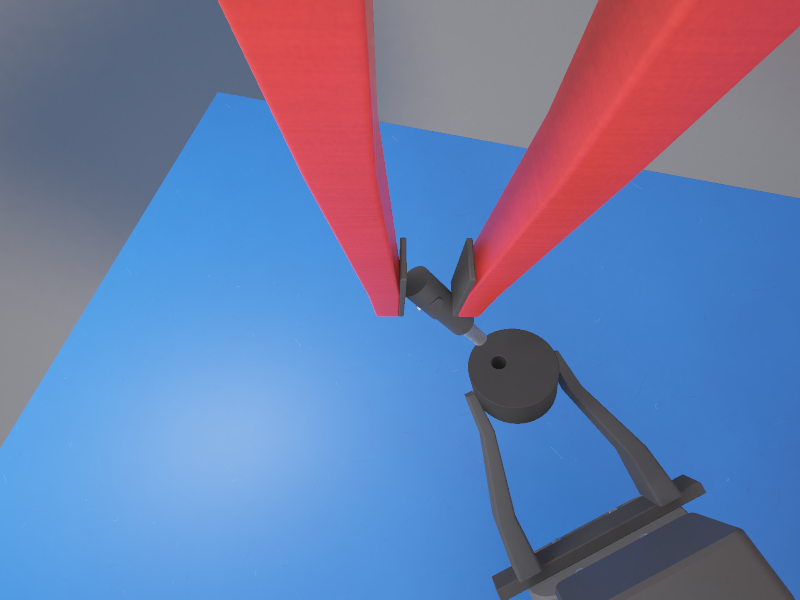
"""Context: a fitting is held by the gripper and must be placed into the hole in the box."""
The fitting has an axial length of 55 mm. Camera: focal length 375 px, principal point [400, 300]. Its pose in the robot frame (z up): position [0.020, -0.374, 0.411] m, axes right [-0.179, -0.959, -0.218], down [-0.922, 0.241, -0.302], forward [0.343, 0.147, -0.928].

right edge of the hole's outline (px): [506, 361]
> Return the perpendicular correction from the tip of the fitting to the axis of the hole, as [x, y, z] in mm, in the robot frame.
[-6.3, -6.2, 2.2]
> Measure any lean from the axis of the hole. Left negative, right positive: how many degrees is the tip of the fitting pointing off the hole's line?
22°
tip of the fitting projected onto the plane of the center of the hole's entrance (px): [483, 353]
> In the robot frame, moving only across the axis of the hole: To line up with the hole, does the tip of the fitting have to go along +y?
no
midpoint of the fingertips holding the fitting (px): [427, 299]
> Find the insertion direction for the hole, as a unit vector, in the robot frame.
[-0.33, 0.00, -0.94]
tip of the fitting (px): [480, 339]
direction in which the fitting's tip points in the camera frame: [0.60, 0.48, 0.64]
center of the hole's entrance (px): [498, 362]
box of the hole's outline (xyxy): [491, 355, 506, 368]
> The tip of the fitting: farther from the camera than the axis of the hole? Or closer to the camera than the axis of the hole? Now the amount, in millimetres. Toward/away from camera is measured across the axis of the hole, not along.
6.0 mm farther
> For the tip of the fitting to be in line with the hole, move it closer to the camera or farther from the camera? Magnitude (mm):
6.0 mm closer
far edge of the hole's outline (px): [497, 355]
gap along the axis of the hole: 14.0 mm
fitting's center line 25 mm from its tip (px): [453, 315]
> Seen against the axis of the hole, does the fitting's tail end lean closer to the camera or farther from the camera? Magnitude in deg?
1 deg closer
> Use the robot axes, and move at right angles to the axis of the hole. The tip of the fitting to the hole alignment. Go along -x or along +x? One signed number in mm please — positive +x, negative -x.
-6.3
